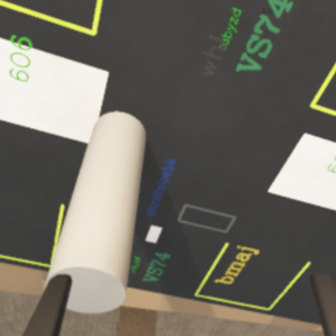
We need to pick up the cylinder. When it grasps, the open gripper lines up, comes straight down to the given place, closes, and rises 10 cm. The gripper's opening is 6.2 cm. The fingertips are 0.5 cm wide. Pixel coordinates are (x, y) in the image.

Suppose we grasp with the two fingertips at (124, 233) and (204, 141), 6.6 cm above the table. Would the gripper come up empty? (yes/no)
yes
